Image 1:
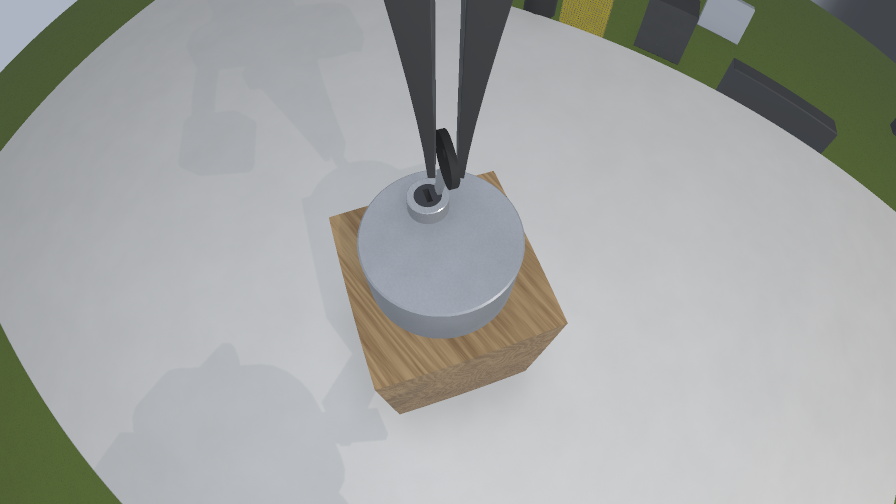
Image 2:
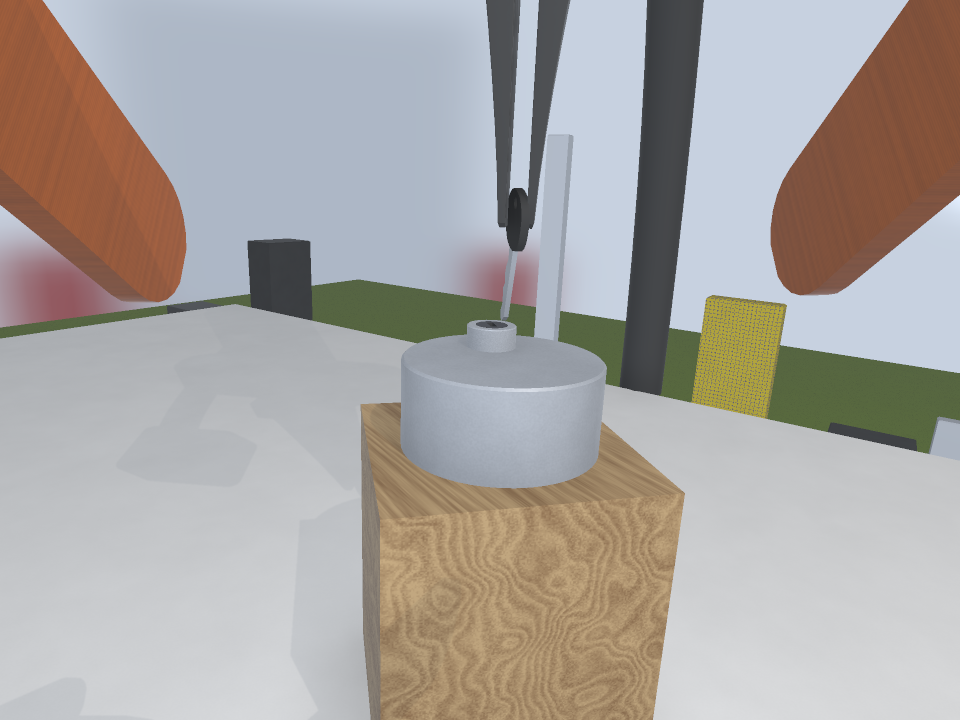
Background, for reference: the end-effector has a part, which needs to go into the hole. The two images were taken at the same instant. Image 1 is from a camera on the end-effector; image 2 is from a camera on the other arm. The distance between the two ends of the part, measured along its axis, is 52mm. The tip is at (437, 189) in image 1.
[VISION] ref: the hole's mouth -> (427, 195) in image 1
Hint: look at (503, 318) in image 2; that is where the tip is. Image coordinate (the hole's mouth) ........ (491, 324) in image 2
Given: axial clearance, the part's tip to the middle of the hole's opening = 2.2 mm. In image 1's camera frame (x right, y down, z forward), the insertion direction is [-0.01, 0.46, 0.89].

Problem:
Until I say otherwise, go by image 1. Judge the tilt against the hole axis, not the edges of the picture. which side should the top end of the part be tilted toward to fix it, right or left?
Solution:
left
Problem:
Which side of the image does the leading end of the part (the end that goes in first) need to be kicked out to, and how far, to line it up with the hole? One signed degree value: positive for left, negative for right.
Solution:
-4.3°
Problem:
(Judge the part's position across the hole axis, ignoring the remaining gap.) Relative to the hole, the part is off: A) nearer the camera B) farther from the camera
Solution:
B
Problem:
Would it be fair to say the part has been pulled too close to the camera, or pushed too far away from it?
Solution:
pushed
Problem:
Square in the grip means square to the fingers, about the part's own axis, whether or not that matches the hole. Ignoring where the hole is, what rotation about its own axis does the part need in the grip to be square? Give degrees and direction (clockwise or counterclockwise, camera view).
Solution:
16.3° clockwise
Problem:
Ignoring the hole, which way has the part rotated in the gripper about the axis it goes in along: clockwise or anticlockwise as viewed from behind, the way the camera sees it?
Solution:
anticlockwise
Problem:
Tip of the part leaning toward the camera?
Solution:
No
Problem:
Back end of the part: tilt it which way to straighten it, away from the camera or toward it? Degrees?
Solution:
Away from the camera, 21.4°
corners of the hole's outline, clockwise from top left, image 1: (422, 189), (427, 188), (433, 201), (427, 202)
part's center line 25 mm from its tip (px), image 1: (442, 172)
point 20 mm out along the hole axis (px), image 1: (426, 166)
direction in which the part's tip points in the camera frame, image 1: [-0.10, 0.11, 0.99]
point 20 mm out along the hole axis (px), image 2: (494, 273)
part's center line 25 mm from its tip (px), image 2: (511, 261)
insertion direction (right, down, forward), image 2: [-0.04, 0.96, 0.26]
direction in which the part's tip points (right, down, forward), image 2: [-0.10, 0.80, 0.60]
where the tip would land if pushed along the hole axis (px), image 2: (502, 324)
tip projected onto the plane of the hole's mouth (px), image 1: (437, 192)
